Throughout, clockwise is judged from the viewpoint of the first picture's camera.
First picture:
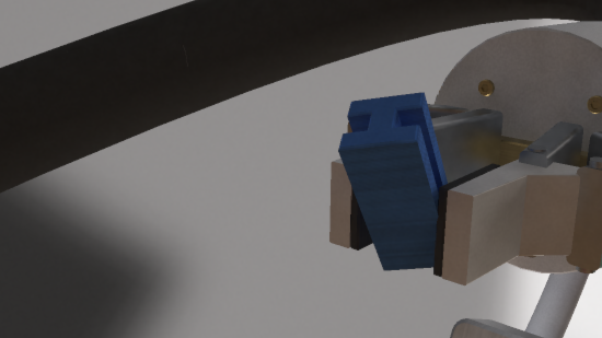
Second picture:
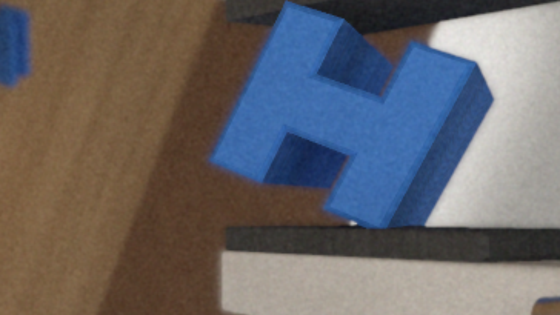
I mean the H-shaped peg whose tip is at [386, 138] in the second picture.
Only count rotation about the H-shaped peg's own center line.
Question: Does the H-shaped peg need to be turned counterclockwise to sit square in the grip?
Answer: no
